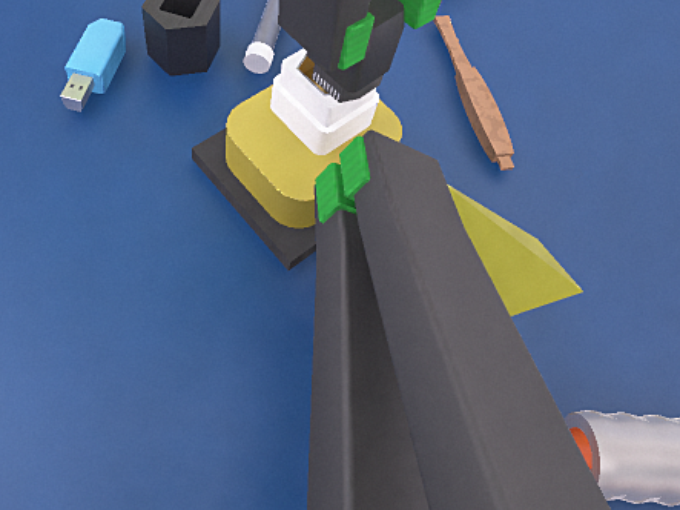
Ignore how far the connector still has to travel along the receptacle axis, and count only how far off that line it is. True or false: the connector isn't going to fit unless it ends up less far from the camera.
False

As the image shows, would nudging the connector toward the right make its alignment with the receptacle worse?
Yes

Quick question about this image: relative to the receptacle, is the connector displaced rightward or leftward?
It's displaced rightward.

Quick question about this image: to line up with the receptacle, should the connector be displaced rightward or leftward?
It should be displaced leftward.
